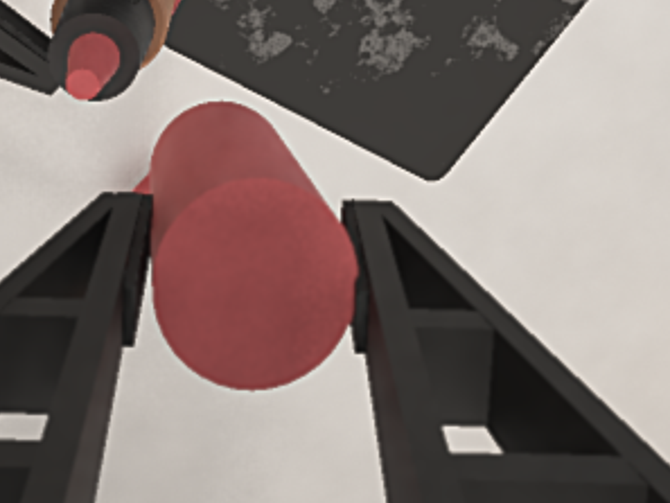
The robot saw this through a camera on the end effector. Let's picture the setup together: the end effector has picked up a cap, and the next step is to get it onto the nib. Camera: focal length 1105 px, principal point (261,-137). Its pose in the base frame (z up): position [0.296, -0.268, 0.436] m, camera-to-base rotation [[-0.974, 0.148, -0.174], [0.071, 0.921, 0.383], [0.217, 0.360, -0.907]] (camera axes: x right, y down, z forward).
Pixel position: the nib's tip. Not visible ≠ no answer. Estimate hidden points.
(82,85)
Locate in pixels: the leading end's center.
(218,170)
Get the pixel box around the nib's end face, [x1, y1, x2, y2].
[66, 69, 99, 100]
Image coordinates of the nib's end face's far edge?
(79,100)
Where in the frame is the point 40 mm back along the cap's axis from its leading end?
(247,256)
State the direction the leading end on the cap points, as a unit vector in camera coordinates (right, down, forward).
[-0.10, 0.07, 0.99]
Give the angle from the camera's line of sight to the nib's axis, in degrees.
23 deg
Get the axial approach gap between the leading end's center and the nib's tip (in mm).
6 mm
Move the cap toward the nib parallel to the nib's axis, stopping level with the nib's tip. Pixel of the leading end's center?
(220,151)
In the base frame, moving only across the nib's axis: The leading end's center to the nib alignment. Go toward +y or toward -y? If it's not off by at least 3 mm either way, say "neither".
-y
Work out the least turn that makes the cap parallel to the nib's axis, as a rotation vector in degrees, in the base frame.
[-13, 7, 4]
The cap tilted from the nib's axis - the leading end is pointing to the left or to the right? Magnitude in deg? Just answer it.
Left, 2 deg
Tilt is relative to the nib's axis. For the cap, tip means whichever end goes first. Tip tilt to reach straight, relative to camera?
15° toward the camera.
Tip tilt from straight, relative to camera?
15° away from the camera.
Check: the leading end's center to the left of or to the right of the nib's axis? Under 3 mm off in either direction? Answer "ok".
Right
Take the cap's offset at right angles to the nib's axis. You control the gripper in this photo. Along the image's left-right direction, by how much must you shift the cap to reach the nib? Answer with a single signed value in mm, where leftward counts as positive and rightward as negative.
+20 mm
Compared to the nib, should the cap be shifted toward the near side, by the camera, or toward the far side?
Toward the near side, 5 mm.
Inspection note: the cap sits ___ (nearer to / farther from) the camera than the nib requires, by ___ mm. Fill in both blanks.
Farther from, 5 mm
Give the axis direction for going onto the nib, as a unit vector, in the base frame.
[-0.19, 0.22, -0.96]
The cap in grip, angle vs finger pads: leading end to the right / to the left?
Left
